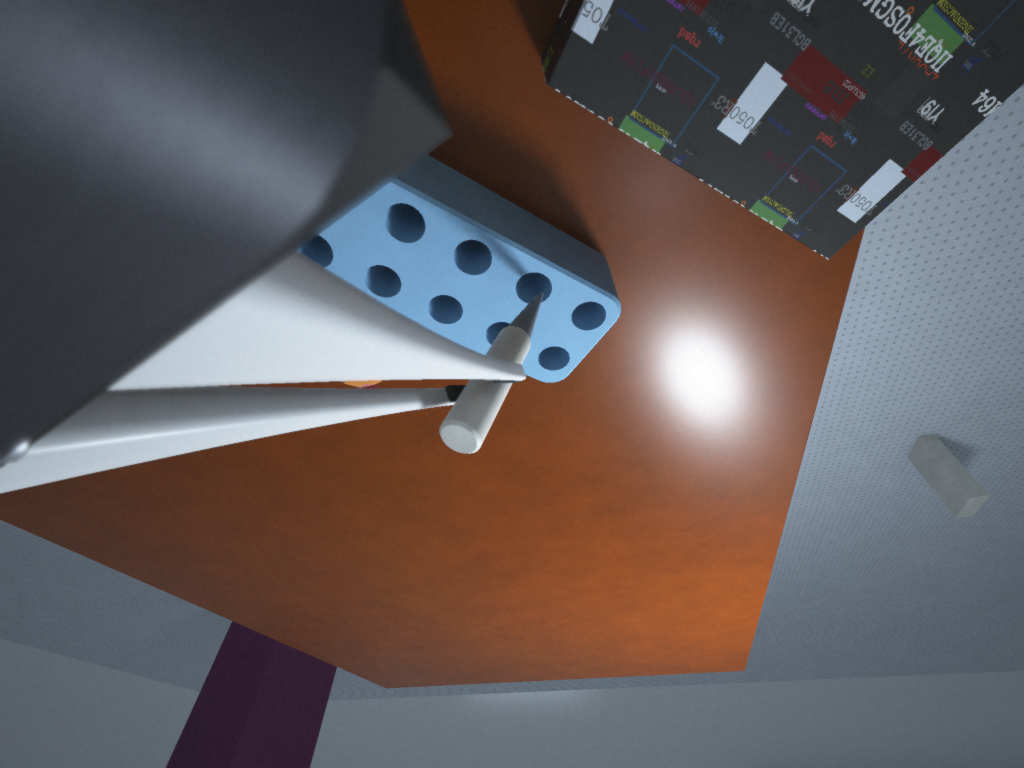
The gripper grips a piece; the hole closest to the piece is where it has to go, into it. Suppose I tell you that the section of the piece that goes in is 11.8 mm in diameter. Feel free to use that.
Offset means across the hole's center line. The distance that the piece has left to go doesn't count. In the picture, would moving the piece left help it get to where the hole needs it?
Yes

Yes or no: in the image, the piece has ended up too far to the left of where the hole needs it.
No

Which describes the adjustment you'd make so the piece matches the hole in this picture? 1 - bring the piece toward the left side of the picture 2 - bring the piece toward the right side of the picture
1

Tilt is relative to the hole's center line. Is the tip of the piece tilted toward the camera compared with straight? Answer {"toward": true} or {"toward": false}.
{"toward": false}

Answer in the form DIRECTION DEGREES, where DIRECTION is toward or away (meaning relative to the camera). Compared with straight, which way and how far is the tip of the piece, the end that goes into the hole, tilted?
away 7

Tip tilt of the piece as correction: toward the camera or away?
As correction, the tip should be tilted 7° toward the camera.

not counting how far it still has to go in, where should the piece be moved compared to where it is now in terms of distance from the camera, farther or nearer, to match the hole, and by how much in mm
nearer, 2.1 mm

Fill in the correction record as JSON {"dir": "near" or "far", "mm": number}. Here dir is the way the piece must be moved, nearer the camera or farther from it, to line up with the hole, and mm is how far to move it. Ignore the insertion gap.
{"dir": "near", "mm": 2.1}

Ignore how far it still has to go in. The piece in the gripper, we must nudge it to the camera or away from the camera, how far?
To the camera, 2.1 mm.

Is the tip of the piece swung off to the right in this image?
Yes.
